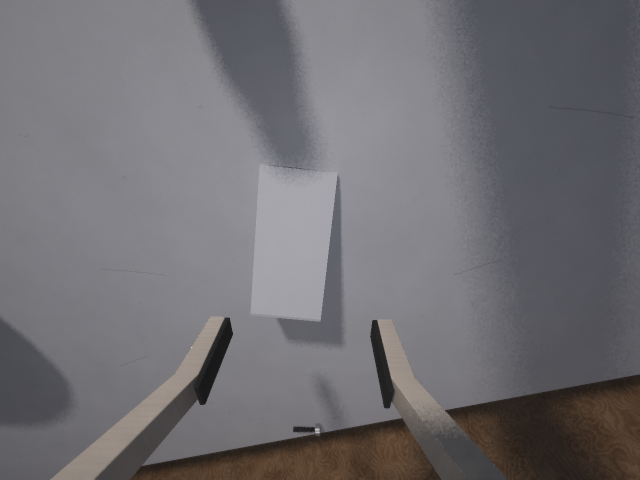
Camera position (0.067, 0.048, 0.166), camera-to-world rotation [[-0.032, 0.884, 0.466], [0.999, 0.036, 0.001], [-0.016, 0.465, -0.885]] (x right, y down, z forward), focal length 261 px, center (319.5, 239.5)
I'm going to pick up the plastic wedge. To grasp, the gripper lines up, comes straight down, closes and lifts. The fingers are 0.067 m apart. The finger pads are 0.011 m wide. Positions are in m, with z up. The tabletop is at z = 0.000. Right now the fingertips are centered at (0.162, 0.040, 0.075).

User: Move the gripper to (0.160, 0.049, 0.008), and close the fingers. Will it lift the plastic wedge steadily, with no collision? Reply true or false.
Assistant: false

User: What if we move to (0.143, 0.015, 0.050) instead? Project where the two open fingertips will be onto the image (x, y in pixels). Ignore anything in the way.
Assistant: (196, 261) and (321, 263)

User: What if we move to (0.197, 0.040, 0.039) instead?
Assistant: (255, 322) and (355, 323)
